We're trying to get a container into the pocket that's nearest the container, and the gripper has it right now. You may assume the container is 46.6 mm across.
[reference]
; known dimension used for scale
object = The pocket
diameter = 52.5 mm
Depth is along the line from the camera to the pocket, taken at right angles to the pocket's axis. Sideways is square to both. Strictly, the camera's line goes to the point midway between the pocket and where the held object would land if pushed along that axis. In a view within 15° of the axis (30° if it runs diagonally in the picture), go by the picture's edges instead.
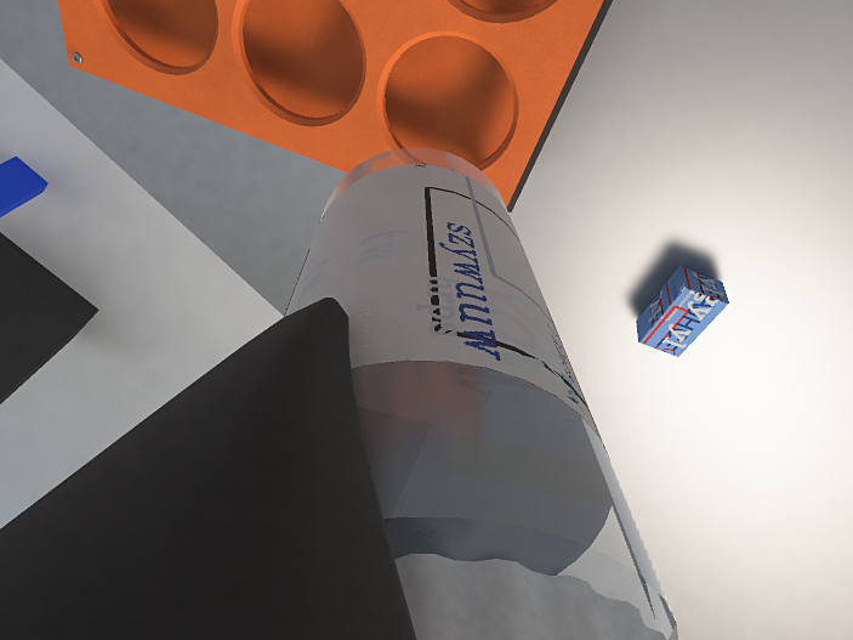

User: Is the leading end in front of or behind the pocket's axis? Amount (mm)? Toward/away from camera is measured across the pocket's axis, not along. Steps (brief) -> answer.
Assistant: Leading end at (415, 239), pocket at (445, 111)
Gap along the axis ≈ 94.4 mm
Pushed straight in, it lands at (475, 110)
Its miss has a component of 15.6 px toward the viewer
Scale that way ≈ 2.59 px/mm
Offset = 15.6 / 2.59 = 6.0 mm
Answer: 6.0 mm in front
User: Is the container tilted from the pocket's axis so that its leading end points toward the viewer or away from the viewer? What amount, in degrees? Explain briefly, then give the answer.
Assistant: Leading end at (415, 239)
50 mm back along its center line: (416, 366)
If it were straight, that would be at (346, 387)
The difference has a component of 41.8 px toward the viewer
At about 3.78 px/mm, that's 41.8 / 3.78 = 11.1 mm
Its tail end leans asin(11.1 / 50) = 13° that way, so its leading end points away from the viewer
Answer: 13° away
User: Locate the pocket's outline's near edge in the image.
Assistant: (478, 46)
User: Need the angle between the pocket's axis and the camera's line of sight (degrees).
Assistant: 22
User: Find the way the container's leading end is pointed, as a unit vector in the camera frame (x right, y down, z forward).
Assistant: [0.01, -0.54, 0.84]
